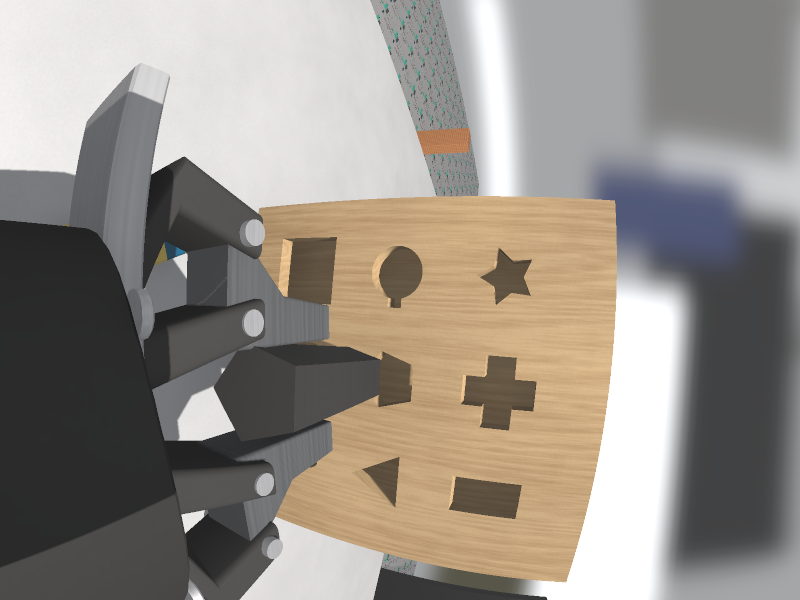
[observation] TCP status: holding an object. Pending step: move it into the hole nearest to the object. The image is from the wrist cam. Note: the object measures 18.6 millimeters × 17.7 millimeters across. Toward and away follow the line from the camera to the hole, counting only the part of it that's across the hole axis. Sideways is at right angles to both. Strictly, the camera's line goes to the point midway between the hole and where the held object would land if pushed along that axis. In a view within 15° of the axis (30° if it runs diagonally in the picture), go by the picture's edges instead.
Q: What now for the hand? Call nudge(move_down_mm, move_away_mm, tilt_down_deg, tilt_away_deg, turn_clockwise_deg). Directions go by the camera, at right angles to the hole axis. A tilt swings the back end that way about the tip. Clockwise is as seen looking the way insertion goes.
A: nudge(4.8, -7.2, 1, 9, 3)

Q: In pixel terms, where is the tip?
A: [356, 375]

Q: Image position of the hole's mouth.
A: [388, 380]

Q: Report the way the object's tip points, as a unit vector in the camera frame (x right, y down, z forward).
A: [0.19, 0.13, 0.97]

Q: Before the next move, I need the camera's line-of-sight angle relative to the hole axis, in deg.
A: 23

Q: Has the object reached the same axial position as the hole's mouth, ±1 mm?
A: no

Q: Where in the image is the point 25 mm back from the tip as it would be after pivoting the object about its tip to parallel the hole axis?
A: [315, 386]

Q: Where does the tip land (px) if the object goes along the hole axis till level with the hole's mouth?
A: [365, 373]
